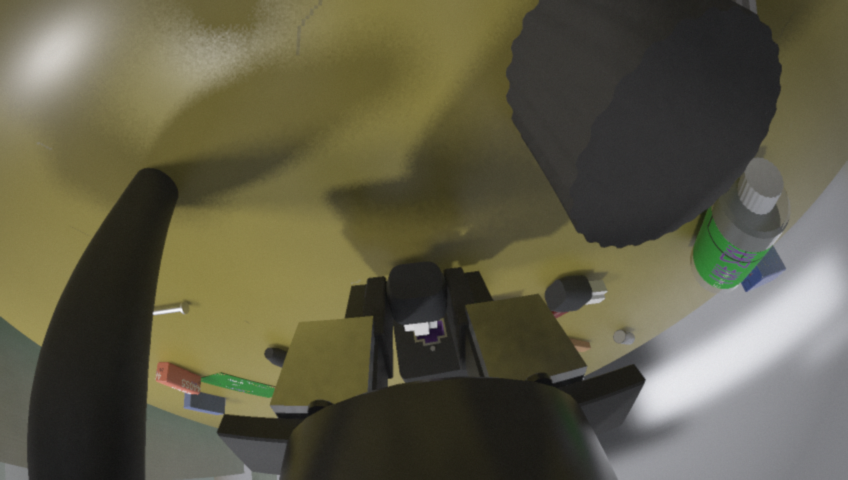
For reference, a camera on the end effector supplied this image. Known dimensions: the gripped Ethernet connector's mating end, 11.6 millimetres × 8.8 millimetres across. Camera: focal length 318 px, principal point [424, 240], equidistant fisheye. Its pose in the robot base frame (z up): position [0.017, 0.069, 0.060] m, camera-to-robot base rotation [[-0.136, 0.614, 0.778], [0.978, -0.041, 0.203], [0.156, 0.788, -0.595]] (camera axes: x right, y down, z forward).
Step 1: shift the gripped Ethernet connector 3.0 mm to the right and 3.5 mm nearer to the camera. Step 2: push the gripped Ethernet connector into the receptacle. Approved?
Not yet. That move goes the wrong way. Roll the gripped Ethernet connector 2.3° anticlockwise, as seen from its rear end. Shift the gripped Ethernet connector 3.0 mm to the right and 3.5 mm further from the camera. Then guide it straight in.
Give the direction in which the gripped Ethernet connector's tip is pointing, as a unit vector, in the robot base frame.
[0.98, 0.17, 0.00]
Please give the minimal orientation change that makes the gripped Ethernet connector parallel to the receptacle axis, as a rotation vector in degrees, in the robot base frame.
[0, 0, 2]
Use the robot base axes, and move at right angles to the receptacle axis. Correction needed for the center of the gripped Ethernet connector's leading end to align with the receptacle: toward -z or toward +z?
-z
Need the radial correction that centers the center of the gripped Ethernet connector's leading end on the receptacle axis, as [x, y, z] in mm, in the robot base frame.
[-0.6, 3.0, -3.5]
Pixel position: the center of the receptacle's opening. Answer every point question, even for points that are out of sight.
[429, 330]
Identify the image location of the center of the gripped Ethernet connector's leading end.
[420, 321]
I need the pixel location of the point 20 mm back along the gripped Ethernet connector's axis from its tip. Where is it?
[417, 298]
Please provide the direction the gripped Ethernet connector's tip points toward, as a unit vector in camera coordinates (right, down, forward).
[0.04, 0.60, 0.80]
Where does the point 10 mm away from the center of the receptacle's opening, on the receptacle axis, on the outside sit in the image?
[428, 321]
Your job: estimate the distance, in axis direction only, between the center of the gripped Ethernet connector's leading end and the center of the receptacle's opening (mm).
20.3
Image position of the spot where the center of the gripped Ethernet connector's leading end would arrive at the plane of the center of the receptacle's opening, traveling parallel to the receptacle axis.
[423, 338]
